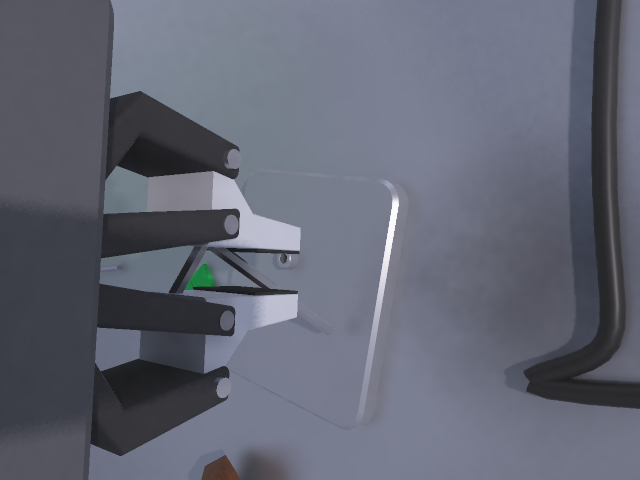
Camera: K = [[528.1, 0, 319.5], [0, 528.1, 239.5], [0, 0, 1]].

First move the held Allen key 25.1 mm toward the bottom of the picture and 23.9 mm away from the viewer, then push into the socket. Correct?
No. That move goes the wrong way. Swing the held Allen key's back end 26° toward the bottom of the picture and 6° away from the viewer, pivoting on its leading end. Turn it 2° clockwise, as seen from its back end. Shift the held Allen key 25.1 mm toward the top of the picture and 23.9 mm away from the viewer. Then guide it straight in.

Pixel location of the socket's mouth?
(283, 258)

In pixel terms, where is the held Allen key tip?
(329, 330)

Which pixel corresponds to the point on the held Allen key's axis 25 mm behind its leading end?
(285, 298)

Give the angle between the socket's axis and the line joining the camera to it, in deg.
46°

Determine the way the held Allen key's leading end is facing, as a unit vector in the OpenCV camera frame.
[0.53, 0.50, 0.68]

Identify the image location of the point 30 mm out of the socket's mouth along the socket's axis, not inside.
(216, 253)

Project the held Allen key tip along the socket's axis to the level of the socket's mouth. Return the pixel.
(332, 330)
